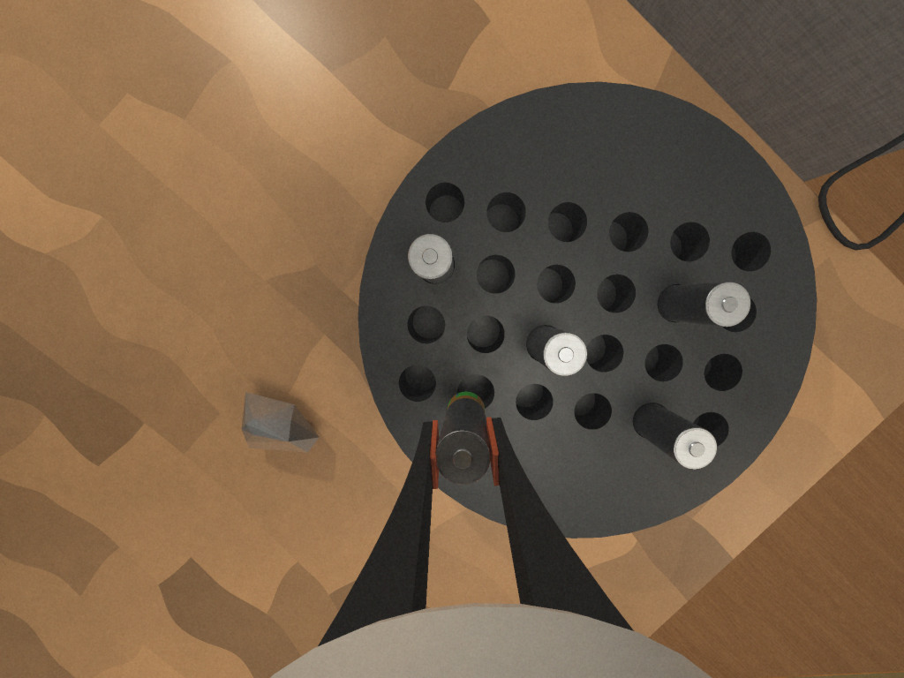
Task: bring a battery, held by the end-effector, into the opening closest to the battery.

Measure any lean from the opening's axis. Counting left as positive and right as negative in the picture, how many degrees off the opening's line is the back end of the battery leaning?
2°
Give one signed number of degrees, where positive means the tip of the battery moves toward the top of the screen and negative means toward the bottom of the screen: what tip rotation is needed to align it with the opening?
2
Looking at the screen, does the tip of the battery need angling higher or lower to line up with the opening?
Higher
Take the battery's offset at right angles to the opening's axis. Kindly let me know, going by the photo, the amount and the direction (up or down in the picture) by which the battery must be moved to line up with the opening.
Up, 6 mm
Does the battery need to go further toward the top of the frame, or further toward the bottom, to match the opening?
Further toward the top
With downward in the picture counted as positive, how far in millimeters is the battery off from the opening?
+6 mm
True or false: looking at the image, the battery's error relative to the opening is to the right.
False
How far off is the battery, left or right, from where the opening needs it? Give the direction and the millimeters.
5 mm left
